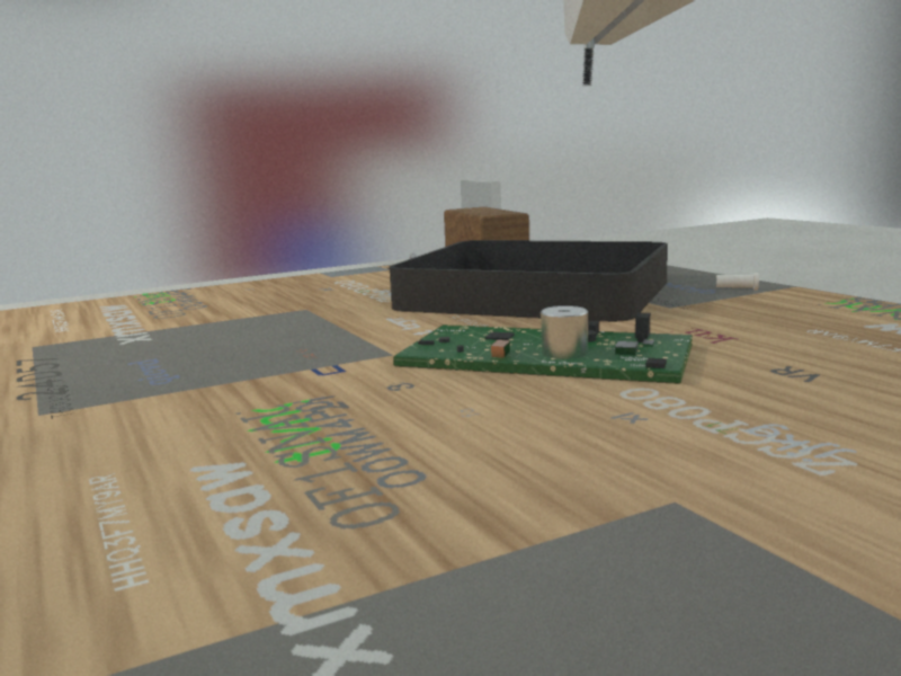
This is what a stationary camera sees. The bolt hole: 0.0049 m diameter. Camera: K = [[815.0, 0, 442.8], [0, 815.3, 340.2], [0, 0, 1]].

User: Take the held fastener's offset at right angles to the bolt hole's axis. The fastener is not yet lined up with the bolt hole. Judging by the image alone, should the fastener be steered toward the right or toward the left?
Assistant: Toward the left
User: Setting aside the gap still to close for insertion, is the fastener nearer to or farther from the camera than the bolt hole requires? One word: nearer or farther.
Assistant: farther
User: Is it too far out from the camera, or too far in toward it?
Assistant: Too far out from the camera, 13 mm.
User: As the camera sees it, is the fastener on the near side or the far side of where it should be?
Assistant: the far side
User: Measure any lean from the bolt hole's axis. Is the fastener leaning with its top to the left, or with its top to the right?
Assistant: Top to the right
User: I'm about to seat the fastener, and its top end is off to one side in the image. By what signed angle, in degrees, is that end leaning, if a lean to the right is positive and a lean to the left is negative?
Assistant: 3°
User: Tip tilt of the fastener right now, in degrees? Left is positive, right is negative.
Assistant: +3°
